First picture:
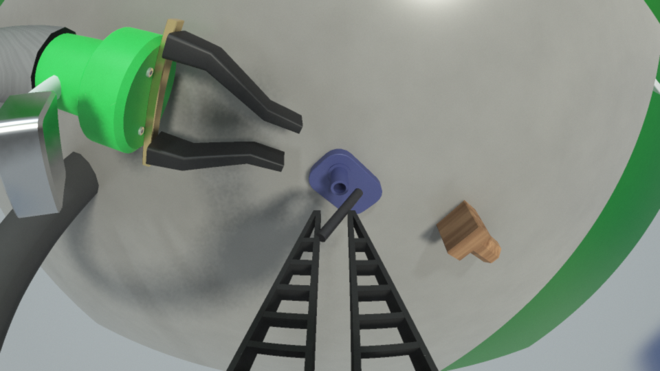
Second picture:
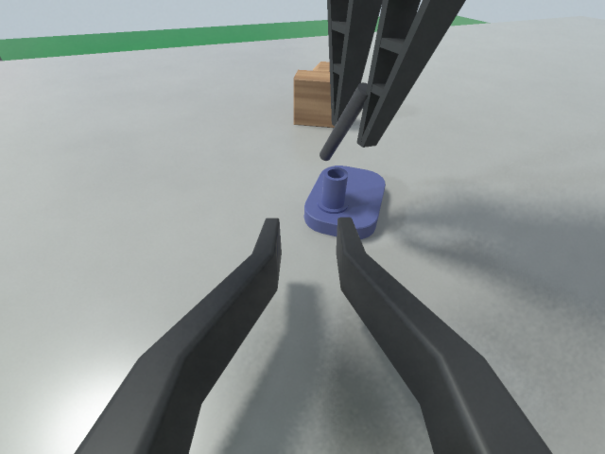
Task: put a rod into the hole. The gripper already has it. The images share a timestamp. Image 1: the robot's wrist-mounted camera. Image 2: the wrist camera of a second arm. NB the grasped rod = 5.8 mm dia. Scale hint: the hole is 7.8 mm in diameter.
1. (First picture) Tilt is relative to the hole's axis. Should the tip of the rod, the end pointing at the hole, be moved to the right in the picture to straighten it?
No
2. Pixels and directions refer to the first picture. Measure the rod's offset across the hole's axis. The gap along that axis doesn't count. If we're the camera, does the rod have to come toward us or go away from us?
toward us
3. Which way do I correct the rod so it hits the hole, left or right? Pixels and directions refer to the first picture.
left
